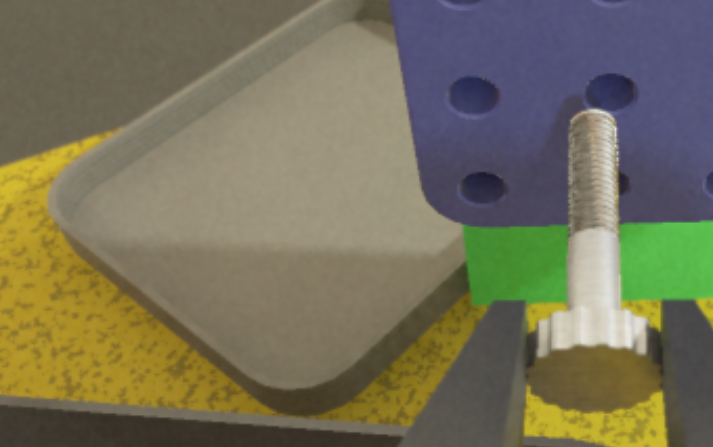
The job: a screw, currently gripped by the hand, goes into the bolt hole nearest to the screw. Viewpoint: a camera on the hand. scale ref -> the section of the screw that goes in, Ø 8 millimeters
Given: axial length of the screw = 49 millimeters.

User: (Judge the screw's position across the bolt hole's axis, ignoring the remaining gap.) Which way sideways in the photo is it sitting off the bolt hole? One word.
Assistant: left

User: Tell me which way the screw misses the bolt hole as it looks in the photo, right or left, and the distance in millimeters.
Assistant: Left, 3.3 millimeters

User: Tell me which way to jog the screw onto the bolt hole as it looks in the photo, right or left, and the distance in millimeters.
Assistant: Right, 3.3 millimeters

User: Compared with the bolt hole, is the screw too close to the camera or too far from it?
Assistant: Too close

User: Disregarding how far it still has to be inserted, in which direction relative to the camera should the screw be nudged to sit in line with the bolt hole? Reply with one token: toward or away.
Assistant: away

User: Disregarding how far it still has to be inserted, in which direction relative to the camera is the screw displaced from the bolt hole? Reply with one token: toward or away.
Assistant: toward

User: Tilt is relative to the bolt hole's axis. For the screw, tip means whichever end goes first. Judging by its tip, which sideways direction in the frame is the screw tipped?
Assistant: Right

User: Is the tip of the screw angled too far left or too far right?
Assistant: Too far right

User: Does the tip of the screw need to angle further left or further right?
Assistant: Further left
